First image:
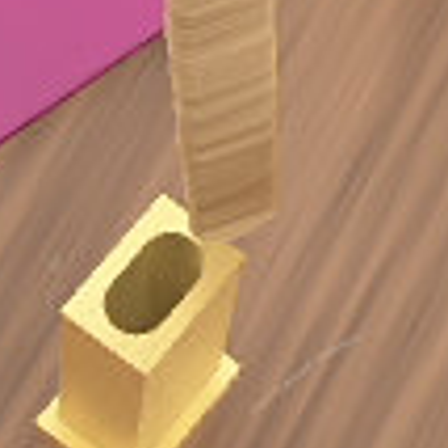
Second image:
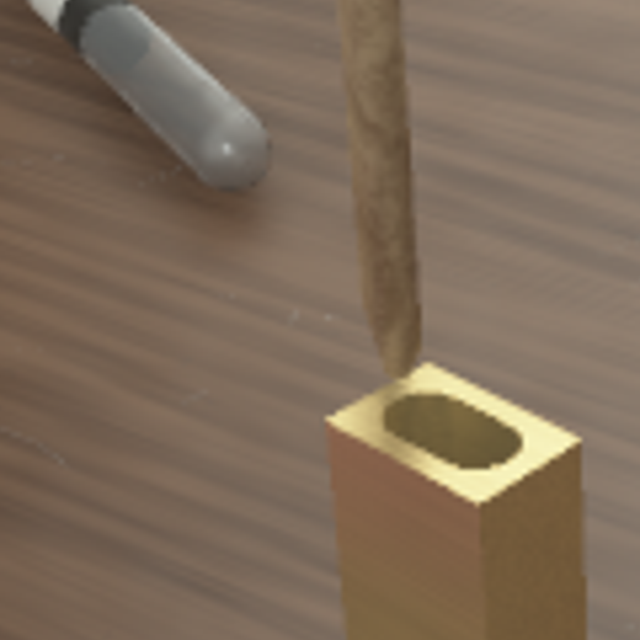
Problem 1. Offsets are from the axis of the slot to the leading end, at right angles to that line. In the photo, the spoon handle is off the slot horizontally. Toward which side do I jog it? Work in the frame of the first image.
The left side

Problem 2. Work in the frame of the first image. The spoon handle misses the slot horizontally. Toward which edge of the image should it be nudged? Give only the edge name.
left

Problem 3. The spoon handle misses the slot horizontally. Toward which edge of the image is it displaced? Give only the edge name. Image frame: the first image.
right

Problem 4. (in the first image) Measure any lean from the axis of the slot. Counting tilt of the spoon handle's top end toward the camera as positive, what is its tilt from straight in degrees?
3°

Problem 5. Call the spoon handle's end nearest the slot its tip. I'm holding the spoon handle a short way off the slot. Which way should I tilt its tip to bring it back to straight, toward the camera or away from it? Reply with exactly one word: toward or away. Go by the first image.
toward

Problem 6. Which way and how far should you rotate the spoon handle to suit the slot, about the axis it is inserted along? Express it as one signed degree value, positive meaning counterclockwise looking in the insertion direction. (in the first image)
+31°

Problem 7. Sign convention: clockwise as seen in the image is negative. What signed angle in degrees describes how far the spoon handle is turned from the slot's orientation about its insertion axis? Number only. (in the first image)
-31

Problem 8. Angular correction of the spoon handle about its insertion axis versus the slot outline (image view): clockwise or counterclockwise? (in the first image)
counterclockwise

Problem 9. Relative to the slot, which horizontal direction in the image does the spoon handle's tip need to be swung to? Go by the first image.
Left

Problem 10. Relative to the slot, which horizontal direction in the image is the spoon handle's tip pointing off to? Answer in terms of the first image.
Right

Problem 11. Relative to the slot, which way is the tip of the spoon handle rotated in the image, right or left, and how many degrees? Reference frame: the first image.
Right, 6 degrees

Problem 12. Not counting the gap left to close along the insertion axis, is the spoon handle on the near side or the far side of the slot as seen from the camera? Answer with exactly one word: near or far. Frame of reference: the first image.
far

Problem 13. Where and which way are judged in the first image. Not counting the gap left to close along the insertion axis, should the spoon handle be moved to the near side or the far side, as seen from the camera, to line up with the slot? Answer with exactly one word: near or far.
near

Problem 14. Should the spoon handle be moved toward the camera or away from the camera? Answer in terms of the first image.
toward the camera
